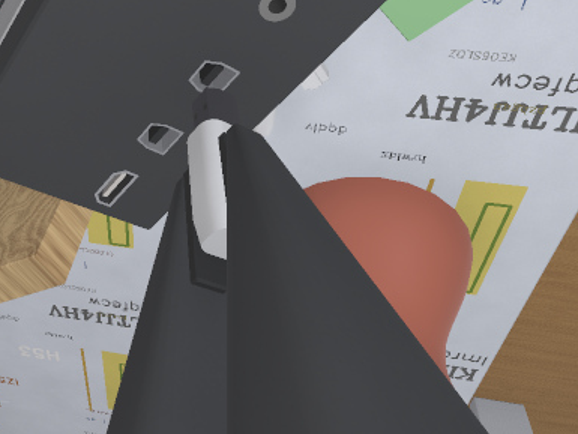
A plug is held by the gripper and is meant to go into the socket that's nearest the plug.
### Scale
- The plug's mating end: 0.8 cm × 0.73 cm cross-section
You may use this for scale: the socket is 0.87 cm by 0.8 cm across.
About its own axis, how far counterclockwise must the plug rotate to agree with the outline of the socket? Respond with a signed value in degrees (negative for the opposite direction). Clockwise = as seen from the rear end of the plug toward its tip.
-1
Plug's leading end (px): [211, 100]
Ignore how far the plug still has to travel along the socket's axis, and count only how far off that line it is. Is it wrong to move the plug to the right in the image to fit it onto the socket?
No
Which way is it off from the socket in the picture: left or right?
Left
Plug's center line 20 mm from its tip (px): [220, 166]
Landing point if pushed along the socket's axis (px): [209, 81]
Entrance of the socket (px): [212, 78]
